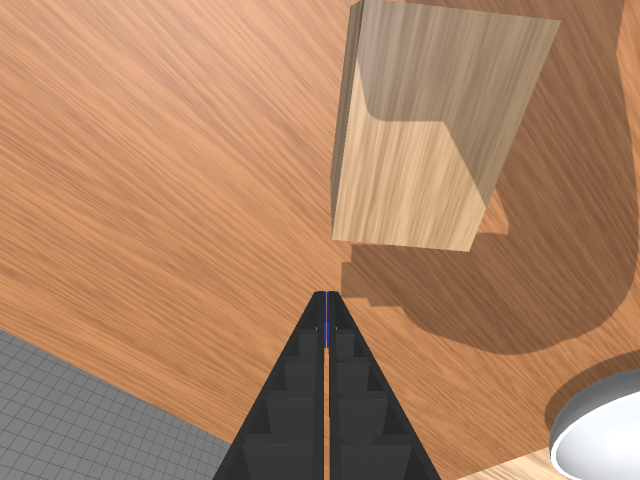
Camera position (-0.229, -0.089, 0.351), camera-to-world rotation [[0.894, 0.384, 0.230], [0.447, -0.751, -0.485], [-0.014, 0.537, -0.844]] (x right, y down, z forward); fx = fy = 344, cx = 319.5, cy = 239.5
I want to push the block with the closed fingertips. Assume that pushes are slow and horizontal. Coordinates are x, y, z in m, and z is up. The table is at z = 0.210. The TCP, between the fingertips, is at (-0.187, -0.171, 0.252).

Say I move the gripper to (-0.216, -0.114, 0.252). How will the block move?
It slides, and turns clockwise by about 40° (seen from above).

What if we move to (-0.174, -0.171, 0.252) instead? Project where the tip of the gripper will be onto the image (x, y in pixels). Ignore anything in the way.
(355, 314)

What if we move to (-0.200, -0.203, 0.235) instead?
(269, 314)
